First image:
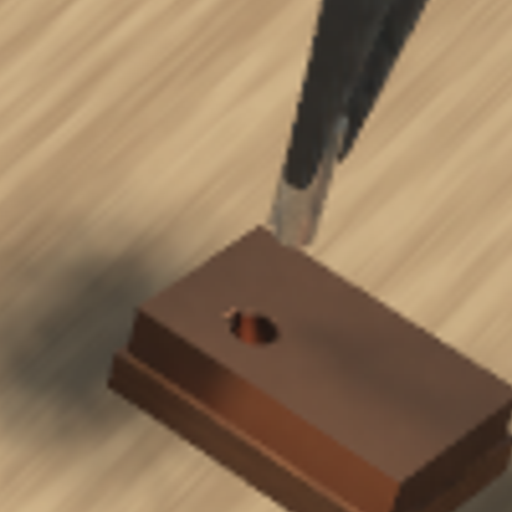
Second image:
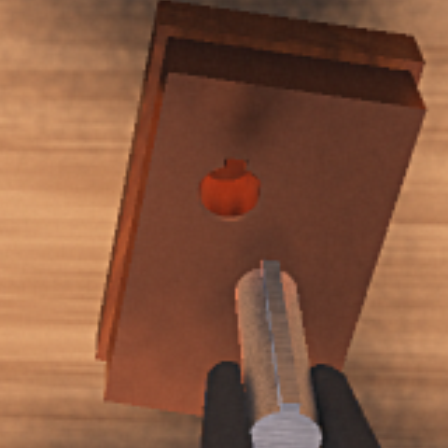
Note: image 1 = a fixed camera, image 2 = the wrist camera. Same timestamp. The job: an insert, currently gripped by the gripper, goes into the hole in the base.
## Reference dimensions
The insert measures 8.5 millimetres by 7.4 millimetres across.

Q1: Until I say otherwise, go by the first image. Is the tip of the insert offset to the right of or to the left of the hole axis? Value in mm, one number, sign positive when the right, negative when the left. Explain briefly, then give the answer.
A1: Tip at (294, 233), hole at (255, 327)
Gap along the axis ≈ 19.7 mm
Pushed straight in, it lands at (270, 320)
Its miss has a component of 12.5 px to the right
Scale that way ≈ 5.84 px/mm
Offset = 12.5 / 5.84 = 2.1 mm
So: 2.1

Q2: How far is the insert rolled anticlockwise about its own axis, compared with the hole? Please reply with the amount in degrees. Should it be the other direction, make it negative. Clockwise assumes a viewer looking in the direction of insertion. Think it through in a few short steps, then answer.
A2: Across its tip, its midline runs from (273, 222) to (315, 244)
Matched to the hole, that would run from (274, 221) to (313, 246)
So it's rolled about 6° anticlockwise
So: 6

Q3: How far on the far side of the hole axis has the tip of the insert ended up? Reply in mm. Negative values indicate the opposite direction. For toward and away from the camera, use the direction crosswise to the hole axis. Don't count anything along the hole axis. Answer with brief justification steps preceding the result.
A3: The first image: tip at (294, 233), hole at (255, 327)
The second image: tip at (266, 292), hole at (230, 194)
Let g be the gap along the axis, d the offset away from the first image's camera, and s the offset to the right in the first image
s ≈ 2.1 mm
In the first image it looks 16.7 mm out along the axis: 0.76 g + 0.65 d = 16.7
In the second image it looks 3.1 mm across the axis (right is positive): 0.97 d + 0.24 s = 3.1
Solving: g = 19.7 mm, d = 2.7 mm
So: 2.7
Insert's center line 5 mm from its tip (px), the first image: (300, 210)
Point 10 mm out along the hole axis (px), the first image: (267, 284)
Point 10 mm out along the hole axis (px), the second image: (234, 237)
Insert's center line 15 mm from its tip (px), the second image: (277, 377)
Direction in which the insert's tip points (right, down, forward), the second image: [0.09, -0.48, 0.87]
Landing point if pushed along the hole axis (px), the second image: (254, 201)
